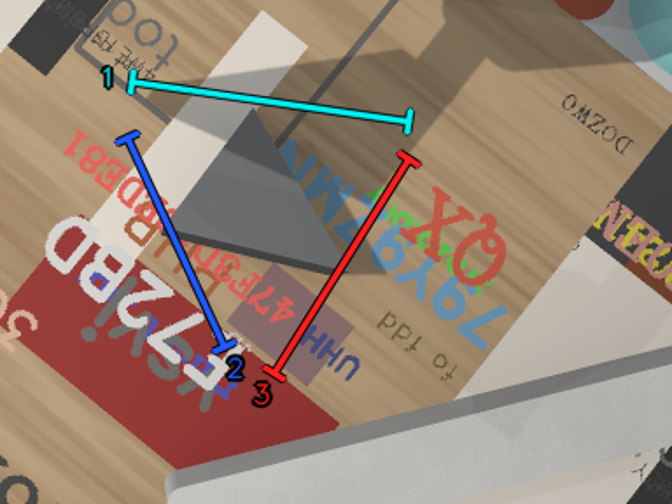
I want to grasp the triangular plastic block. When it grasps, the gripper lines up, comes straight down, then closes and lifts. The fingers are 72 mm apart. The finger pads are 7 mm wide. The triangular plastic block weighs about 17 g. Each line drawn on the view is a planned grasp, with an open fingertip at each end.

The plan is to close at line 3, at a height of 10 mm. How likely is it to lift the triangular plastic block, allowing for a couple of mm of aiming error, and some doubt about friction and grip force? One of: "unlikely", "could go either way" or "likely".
likely
